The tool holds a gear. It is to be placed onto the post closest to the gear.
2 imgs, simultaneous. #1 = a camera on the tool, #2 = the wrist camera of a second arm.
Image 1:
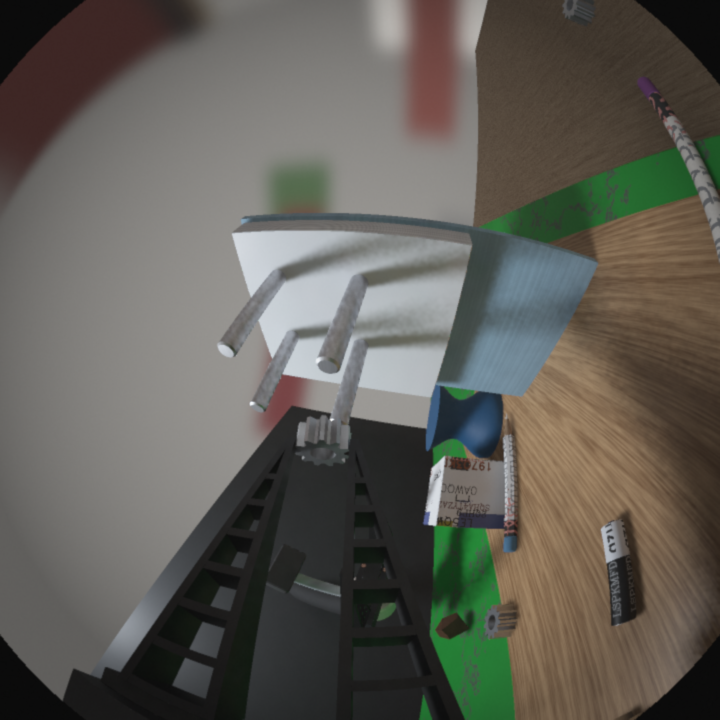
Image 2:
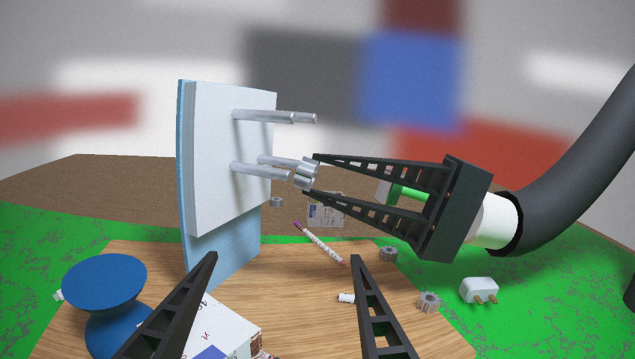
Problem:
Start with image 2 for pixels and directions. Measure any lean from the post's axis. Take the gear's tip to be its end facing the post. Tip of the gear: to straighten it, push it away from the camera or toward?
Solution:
Away
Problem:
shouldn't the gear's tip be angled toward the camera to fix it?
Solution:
no
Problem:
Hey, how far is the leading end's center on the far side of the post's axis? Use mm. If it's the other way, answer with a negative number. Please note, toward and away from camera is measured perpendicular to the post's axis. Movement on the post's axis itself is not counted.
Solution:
+3
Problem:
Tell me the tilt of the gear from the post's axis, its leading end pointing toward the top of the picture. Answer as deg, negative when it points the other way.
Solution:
+9.9
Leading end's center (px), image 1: (324, 430)
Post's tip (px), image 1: (337, 425)
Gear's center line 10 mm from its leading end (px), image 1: (323, 448)
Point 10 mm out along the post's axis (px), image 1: (332, 442)
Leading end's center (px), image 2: (299, 171)
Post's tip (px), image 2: (289, 176)
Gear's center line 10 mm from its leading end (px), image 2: (310, 175)
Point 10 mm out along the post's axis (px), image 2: (300, 178)
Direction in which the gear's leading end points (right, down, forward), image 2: [-0.93, -0.34, 0.16]
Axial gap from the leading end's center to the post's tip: 6 mm
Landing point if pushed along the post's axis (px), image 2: (292, 169)
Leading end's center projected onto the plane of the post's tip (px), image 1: (328, 419)
